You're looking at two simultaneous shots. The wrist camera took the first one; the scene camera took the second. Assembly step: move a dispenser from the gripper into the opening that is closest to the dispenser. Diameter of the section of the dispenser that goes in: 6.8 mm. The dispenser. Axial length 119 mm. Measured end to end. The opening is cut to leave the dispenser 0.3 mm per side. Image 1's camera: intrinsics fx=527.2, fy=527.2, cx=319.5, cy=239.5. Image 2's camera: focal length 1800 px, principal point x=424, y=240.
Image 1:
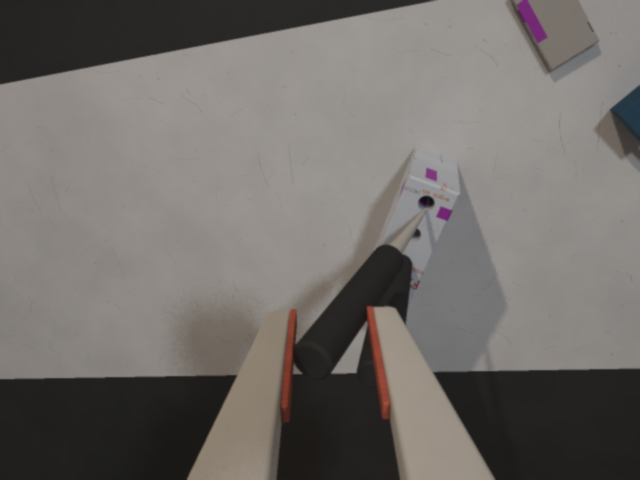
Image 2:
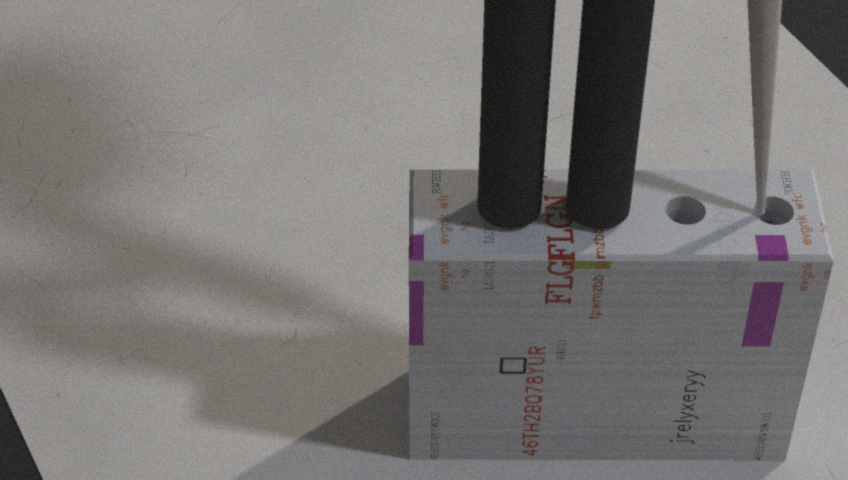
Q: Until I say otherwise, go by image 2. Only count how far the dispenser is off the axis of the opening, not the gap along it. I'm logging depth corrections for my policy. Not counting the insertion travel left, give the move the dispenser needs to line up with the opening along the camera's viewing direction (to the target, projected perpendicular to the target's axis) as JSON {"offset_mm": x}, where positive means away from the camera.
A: {"offset_mm": 1.5}
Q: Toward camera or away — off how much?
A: 1.5 mm toward the camera.
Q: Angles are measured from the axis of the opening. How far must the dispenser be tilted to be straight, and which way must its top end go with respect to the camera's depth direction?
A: 10 degrees, top end toward the camera
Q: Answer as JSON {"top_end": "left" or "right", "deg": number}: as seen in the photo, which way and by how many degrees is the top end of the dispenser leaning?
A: {"top_end": "left", "deg": 8}
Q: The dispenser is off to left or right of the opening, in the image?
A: Left
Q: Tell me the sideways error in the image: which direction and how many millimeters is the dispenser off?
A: Left, 2.2 mm
